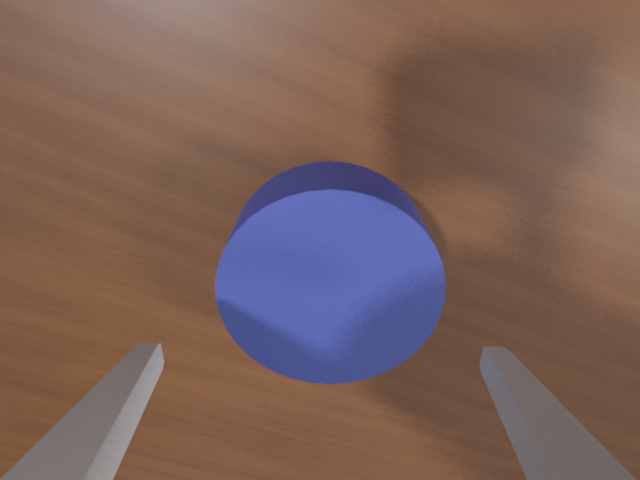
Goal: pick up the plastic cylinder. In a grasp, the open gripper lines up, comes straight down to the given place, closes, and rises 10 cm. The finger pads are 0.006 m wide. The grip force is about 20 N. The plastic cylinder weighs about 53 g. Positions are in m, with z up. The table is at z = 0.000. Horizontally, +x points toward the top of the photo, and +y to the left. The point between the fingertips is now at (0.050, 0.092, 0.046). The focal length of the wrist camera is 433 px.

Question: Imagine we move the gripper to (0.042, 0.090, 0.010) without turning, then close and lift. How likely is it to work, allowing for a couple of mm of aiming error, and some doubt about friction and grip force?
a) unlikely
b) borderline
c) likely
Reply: c

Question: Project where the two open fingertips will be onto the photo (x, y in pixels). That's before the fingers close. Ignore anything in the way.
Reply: (215, 287) and (440, 290)

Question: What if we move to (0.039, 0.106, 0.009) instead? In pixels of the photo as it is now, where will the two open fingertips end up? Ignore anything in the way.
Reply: (162, 295) and (383, 297)

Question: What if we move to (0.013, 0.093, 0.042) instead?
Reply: (187, 460) and (447, 464)

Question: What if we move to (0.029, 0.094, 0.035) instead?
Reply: (183, 389) and (445, 392)
